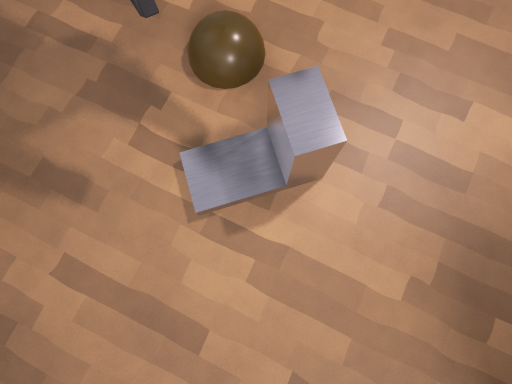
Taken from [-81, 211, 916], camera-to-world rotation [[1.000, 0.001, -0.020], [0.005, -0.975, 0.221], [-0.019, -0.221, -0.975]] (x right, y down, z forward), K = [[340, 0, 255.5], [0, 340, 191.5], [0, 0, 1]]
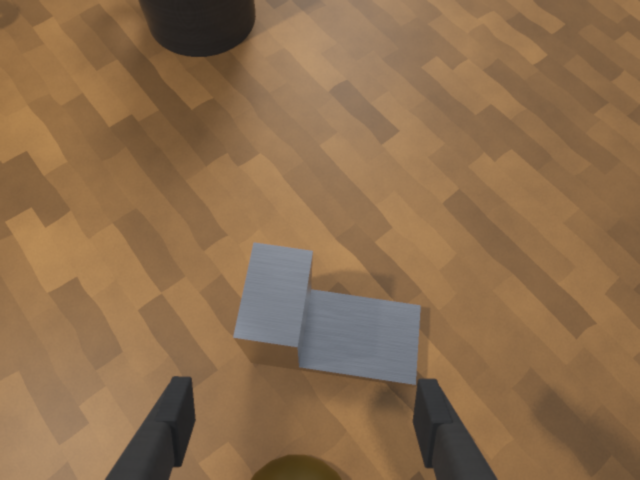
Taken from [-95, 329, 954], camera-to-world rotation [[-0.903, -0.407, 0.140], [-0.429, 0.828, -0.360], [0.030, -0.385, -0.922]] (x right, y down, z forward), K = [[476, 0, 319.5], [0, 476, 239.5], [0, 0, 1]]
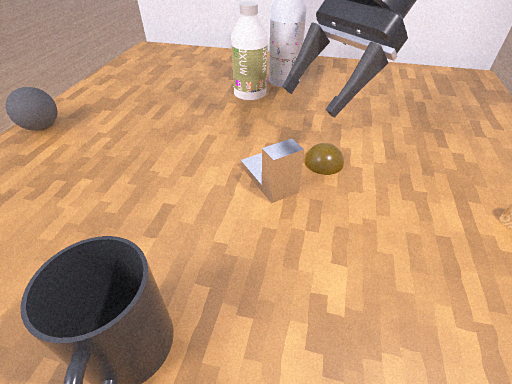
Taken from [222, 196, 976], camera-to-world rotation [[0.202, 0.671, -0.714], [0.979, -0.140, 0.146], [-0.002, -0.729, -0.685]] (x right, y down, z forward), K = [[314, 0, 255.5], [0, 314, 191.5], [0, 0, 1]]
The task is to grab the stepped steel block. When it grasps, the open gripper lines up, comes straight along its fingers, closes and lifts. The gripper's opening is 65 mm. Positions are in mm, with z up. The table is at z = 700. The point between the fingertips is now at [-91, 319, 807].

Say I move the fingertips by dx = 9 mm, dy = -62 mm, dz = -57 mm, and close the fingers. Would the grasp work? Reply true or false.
false
